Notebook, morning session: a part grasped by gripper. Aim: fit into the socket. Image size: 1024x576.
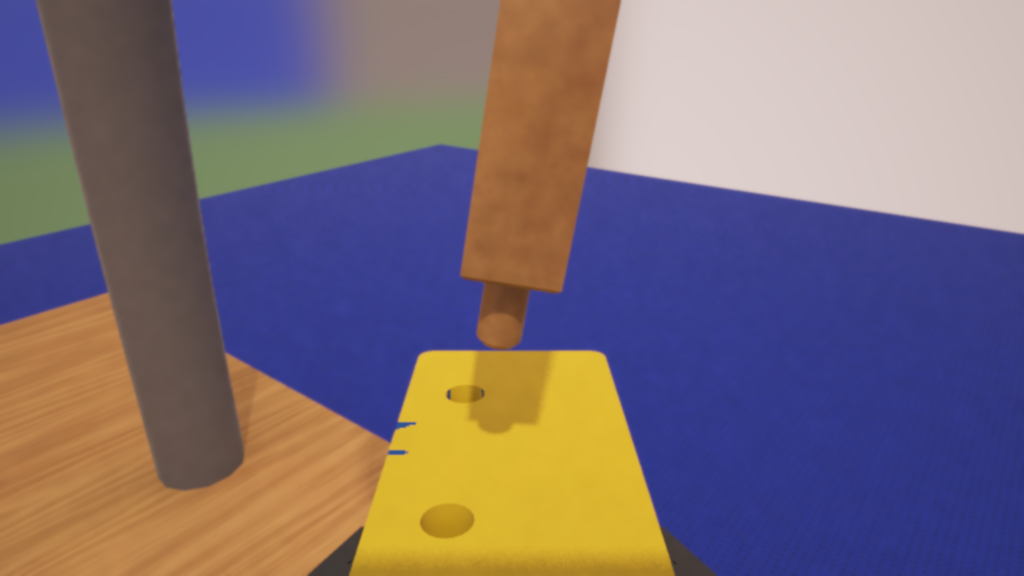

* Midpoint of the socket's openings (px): (457, 446)
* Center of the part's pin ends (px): (500, 292)
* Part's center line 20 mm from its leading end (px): (531, 111)
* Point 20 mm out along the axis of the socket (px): (452, 284)
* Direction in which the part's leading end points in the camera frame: [-0.16, 0.92, 0.35]
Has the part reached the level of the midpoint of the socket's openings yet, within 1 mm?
No
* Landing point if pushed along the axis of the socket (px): (501, 432)
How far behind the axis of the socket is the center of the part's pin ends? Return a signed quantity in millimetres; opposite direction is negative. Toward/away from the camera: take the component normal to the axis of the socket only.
2.9
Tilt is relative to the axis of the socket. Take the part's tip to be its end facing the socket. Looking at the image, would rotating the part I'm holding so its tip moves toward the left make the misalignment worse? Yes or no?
Yes
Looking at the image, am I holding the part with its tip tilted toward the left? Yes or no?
Yes
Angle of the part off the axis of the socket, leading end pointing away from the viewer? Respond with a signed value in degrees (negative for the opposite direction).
3
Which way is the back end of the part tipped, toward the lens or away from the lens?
Toward the lens
